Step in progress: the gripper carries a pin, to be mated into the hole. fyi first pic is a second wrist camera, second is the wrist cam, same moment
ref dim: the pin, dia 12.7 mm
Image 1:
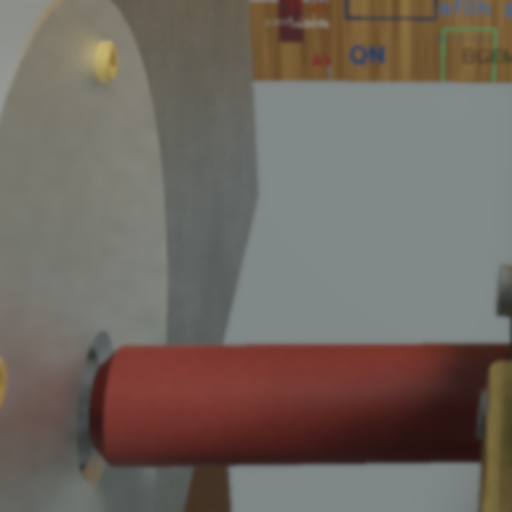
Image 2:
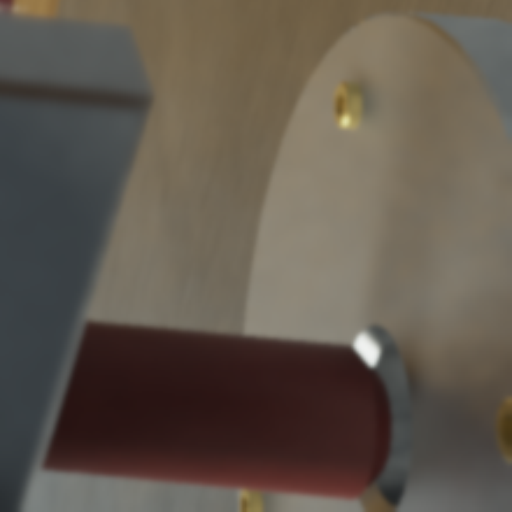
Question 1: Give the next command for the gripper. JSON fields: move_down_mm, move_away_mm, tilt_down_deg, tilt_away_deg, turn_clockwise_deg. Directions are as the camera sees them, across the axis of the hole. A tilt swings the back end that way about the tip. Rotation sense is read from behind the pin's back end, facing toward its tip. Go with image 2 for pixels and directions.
{"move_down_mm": -0.1, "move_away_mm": -0.2, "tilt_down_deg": 0, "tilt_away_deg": 0, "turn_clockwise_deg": 0}
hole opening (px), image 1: [97, 407]
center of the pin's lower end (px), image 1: [99, 405]
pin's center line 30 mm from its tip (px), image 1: [381, 403]
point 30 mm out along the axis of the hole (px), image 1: [380, 403]
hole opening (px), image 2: [376, 421]
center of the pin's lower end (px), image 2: [373, 423]
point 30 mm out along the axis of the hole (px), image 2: [21, 390]
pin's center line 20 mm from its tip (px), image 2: [137, 401]
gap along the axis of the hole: 0 mm
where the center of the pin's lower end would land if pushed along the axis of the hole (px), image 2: [375, 423]
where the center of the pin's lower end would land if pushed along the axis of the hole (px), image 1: [97, 405]
